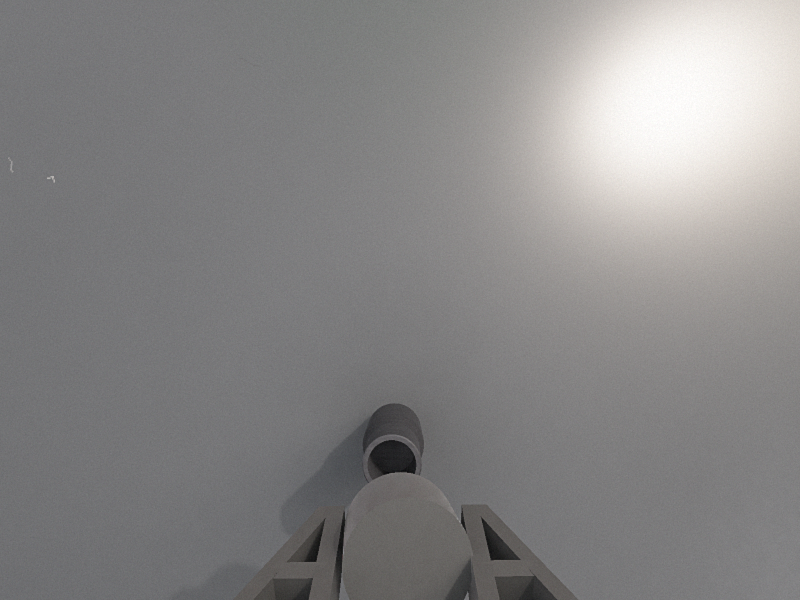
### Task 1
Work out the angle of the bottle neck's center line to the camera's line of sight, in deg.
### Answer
14 degrees
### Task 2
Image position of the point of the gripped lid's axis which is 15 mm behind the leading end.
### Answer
(408, 564)
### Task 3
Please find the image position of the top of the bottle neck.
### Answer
(391, 464)
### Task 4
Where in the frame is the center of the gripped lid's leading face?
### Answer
(399, 528)
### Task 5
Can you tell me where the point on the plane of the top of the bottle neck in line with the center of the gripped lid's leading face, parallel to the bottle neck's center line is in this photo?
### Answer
(400, 479)
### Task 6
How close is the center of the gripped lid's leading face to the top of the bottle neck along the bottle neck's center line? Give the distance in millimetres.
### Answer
Can't tell exactly when looking along the axis: roughly 21 to 35 mm. A look from the side would settle it.
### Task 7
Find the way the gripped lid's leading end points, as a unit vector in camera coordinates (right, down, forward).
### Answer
[-0.08, 0.08, 0.99]
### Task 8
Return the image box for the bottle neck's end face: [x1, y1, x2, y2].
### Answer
[362, 434, 421, 495]
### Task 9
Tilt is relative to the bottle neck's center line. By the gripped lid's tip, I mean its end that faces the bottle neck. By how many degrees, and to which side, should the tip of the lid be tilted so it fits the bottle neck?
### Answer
5° to the right
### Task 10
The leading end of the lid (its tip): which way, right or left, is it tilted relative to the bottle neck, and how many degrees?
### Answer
Left, 5°
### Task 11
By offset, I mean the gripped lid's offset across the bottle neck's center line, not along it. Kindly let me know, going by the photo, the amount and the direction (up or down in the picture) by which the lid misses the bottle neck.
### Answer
Down, 3.3 mm
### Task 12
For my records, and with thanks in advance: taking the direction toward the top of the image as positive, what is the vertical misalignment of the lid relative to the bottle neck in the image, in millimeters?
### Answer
-3.3 mm
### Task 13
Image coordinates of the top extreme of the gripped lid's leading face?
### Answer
(399, 471)
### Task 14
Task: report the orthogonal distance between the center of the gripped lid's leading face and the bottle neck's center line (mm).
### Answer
3.8 mm
